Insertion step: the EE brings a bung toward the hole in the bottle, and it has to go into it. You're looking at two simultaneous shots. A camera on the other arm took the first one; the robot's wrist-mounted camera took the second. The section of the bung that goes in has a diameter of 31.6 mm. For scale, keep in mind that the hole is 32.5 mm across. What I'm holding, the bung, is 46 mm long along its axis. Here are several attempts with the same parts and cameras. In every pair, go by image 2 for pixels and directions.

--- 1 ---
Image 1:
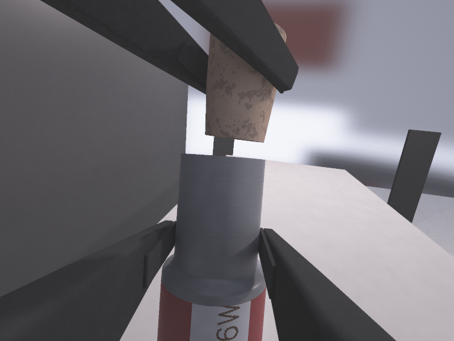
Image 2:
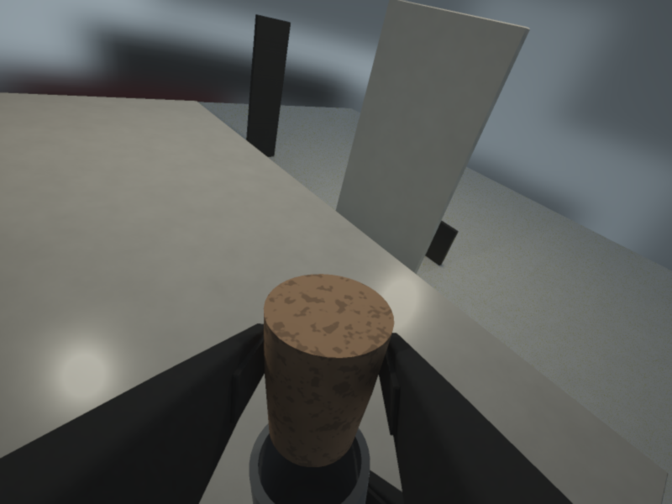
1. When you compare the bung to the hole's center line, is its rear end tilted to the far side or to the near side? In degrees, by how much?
near side, 0.4°
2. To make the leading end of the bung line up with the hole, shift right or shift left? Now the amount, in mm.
left, 0.6 mm
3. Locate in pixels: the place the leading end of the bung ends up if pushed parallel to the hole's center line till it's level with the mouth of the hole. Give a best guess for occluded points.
(312, 439)

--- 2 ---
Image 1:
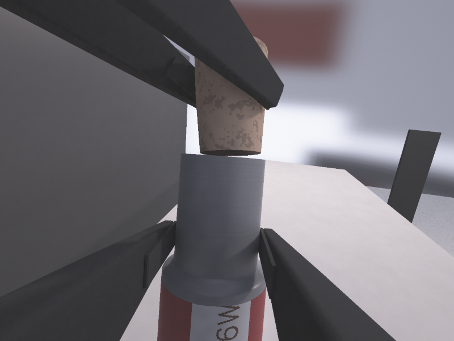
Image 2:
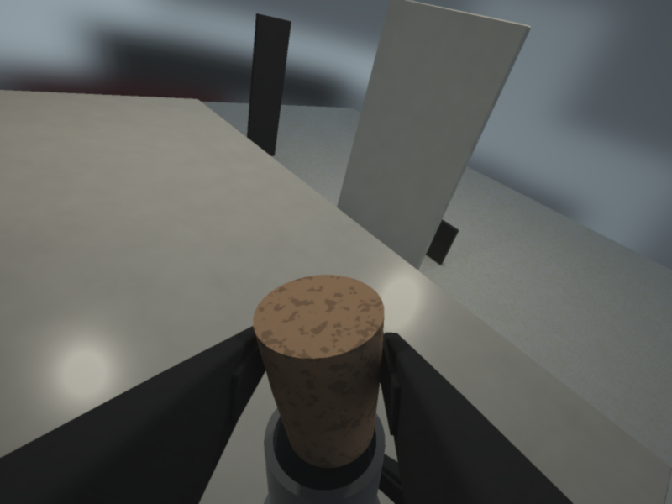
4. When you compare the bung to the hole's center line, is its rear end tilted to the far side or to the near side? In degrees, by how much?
near side, 0.5°
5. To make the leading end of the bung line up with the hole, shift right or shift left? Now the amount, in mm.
left, 1.7 mm
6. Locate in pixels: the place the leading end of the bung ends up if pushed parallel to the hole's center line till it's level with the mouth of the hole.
(330, 426)

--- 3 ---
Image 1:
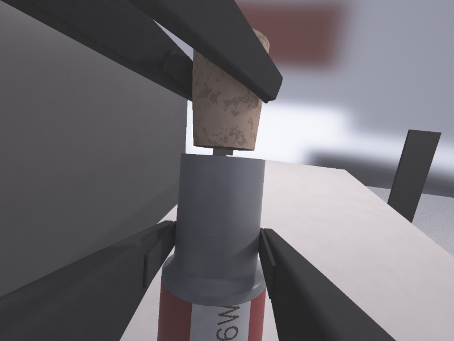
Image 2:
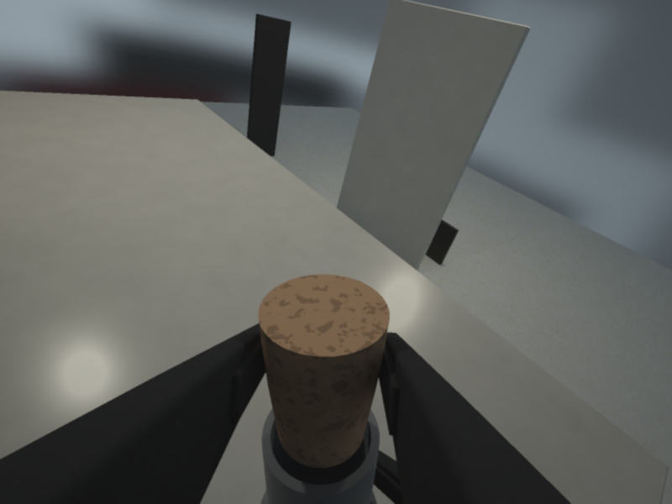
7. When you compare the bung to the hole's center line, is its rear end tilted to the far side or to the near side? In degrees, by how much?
0.0°
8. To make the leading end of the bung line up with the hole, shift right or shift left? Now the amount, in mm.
0.0 mm
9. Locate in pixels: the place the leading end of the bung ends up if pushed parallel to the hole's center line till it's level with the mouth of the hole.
(321, 431)

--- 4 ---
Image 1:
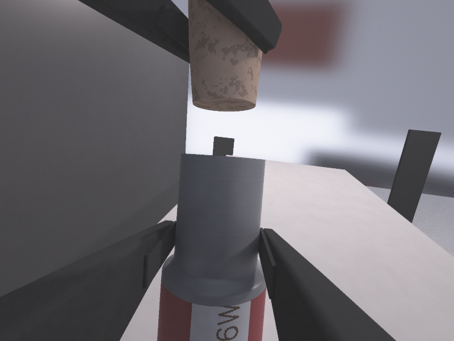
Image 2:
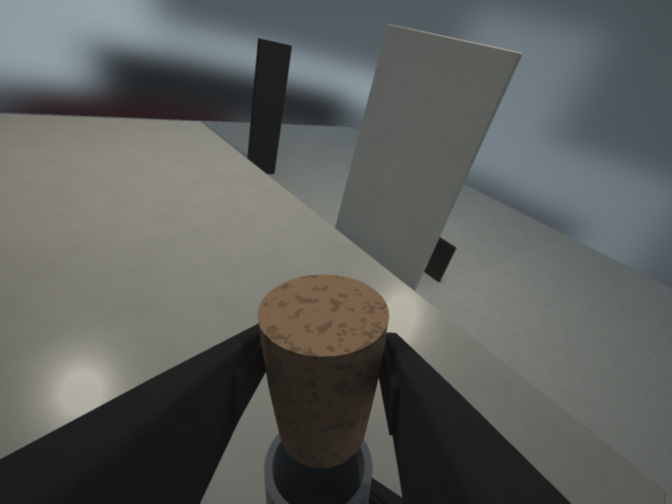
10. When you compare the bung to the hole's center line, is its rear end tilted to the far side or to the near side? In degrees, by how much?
near side, 2.5°
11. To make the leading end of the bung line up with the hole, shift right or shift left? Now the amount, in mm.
left, 0.9 mm
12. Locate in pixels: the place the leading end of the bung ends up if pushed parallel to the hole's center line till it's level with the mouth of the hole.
(321, 468)

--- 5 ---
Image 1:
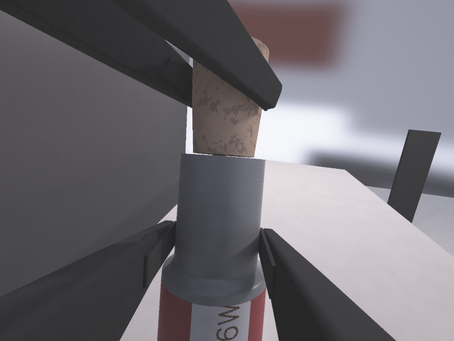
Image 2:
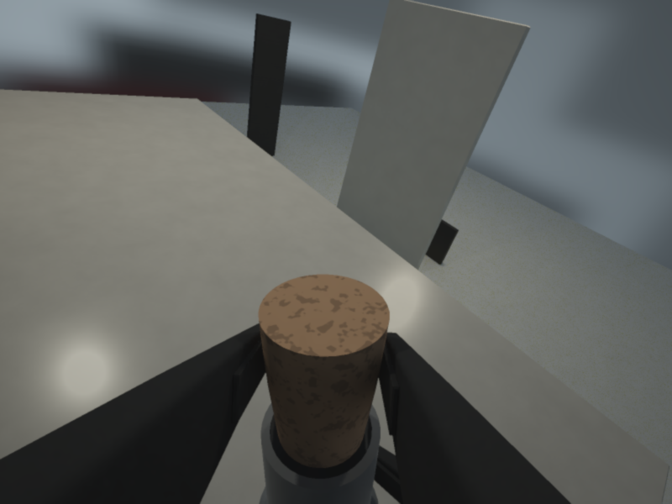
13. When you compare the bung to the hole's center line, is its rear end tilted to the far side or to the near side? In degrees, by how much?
0.0°
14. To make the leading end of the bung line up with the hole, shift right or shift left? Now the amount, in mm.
0.0 mm
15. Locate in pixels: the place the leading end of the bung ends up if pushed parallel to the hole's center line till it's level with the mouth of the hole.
(321, 424)

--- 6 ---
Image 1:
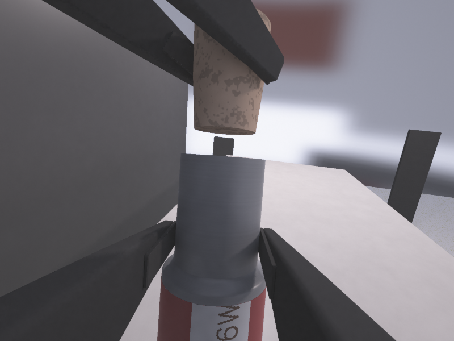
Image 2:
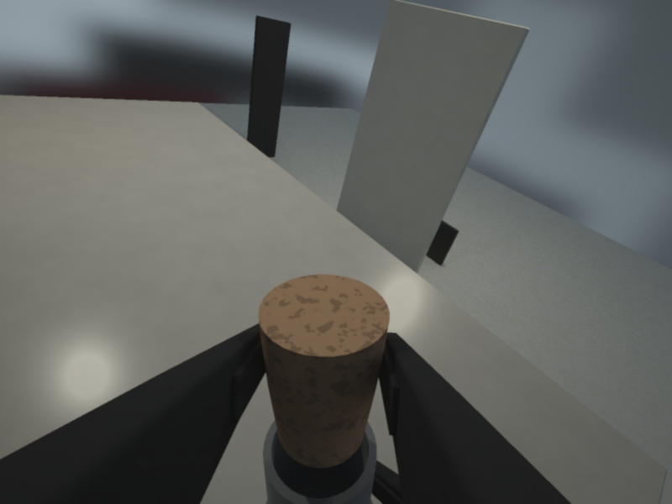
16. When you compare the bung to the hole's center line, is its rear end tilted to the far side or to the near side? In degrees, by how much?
0.0°
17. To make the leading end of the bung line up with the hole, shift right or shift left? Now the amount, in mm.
left, 0.2 mm
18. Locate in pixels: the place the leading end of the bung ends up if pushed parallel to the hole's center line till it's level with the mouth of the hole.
(320, 445)
